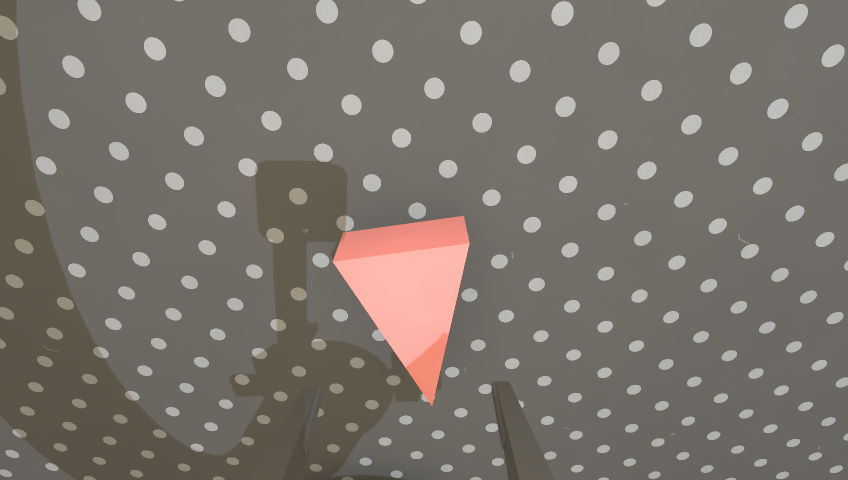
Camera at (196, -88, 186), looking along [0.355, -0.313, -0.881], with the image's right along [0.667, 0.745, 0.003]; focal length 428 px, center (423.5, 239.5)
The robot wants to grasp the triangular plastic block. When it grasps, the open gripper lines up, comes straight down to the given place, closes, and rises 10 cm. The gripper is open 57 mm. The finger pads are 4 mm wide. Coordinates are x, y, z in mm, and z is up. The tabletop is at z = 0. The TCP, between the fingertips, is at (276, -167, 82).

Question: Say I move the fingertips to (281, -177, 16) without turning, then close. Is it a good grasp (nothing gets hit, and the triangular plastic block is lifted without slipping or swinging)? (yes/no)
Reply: yes

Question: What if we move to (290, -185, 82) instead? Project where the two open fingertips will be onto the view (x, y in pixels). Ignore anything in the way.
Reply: (317, 435) and (474, 430)

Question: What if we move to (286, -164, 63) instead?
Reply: (357, 360) and (505, 355)
